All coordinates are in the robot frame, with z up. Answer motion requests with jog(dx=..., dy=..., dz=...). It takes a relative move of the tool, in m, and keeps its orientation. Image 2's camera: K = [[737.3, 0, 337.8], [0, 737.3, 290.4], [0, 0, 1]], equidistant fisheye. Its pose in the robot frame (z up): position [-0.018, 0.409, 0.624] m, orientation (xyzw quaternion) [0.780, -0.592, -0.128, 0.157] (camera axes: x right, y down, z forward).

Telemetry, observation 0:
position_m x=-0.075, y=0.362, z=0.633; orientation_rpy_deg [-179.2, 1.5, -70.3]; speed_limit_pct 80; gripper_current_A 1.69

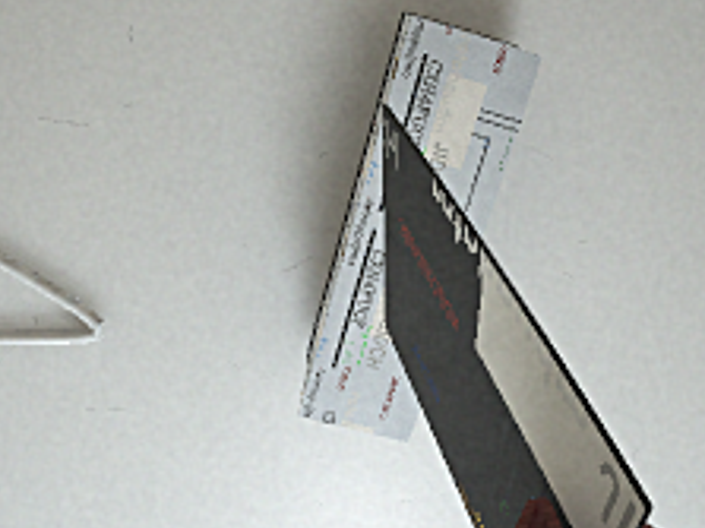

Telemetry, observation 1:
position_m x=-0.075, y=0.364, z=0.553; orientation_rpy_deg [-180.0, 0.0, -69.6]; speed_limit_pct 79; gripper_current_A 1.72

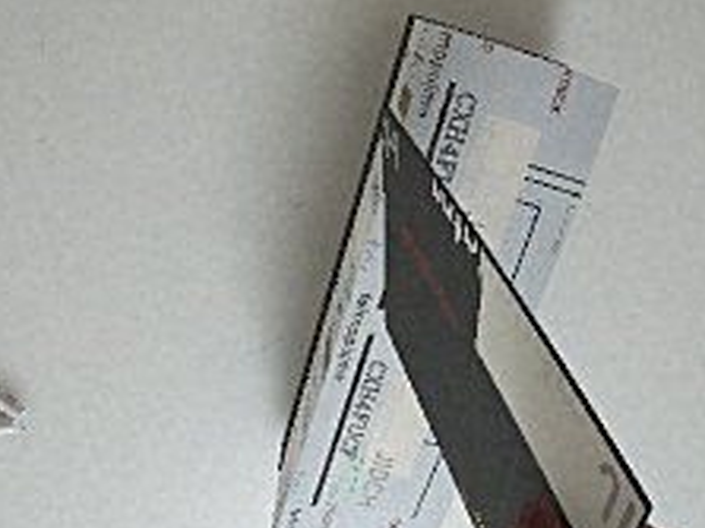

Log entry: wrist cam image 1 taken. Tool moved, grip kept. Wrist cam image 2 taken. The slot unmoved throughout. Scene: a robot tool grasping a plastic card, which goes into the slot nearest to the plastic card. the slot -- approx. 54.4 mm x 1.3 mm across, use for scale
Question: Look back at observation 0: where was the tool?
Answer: x=-0.075, y=0.362, z=0.633
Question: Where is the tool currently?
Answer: x=-0.075, y=0.364, z=0.553
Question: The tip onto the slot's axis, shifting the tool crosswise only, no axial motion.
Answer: jog(dx=0.002, dy=-0.007, dz=0.000)
